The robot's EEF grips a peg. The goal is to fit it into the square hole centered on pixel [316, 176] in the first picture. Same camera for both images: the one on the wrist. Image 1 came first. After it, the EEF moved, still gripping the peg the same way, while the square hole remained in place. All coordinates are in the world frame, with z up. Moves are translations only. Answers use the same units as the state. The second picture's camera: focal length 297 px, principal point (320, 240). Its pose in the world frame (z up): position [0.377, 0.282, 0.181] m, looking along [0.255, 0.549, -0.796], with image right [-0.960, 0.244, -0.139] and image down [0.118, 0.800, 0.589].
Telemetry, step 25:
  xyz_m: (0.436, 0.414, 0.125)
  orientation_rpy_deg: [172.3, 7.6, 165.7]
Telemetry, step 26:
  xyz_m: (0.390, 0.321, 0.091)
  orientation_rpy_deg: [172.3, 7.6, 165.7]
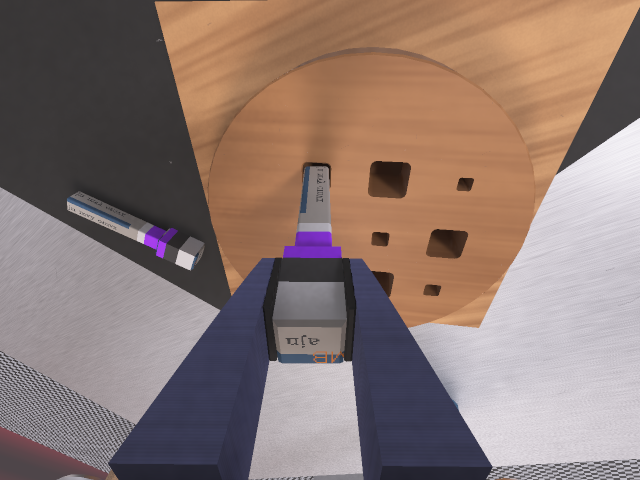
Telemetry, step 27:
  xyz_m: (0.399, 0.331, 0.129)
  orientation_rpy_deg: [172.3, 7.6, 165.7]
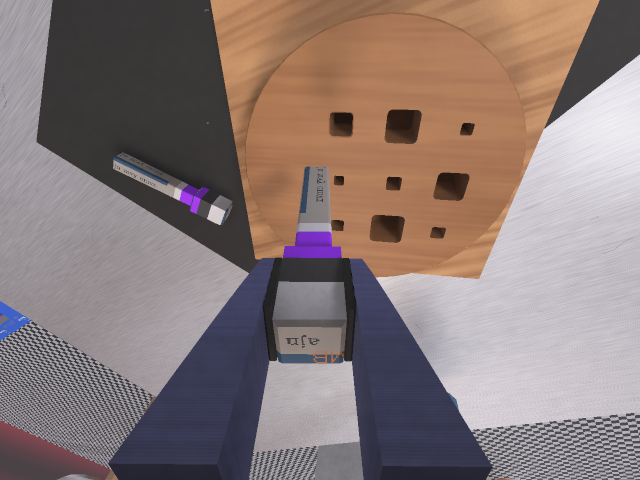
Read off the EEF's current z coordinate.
0.129
